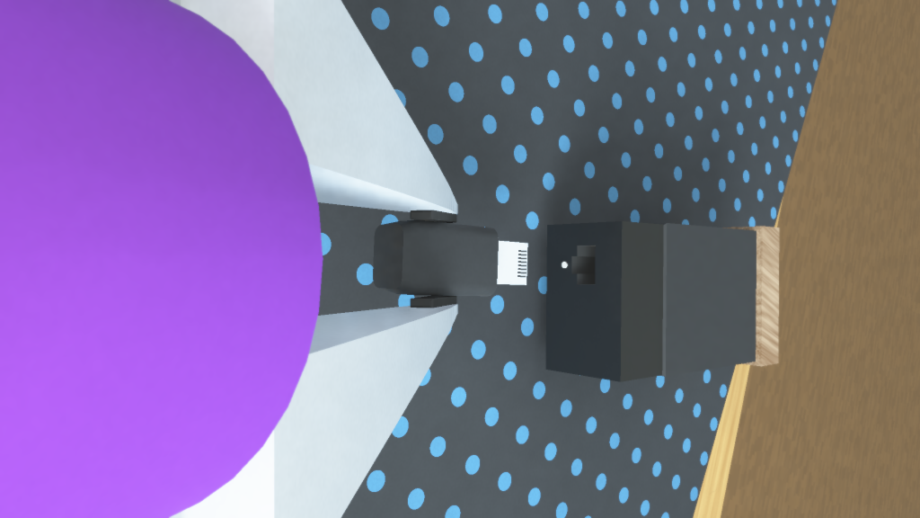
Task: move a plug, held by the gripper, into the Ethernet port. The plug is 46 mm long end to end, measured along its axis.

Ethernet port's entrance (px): (586, 265)
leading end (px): (519, 264)
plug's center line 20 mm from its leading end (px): (467, 261)
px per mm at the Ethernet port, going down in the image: 3.3
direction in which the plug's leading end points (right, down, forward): [0.74, 0.05, 0.67]
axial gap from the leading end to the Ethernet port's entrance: 28 mm
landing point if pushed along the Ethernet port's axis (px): (582, 264)
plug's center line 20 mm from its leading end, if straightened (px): (465, 263)

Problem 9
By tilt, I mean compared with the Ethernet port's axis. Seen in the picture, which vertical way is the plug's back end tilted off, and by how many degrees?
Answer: Up, 2°

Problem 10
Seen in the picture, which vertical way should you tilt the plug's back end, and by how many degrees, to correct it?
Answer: Down, 2°

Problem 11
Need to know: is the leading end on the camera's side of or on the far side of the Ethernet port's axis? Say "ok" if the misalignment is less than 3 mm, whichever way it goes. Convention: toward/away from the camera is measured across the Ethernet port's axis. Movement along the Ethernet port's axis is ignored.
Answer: ok

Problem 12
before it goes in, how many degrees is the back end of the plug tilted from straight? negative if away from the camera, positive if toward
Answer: +2°

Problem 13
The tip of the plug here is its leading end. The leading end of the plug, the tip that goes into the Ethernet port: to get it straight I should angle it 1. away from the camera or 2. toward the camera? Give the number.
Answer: 2
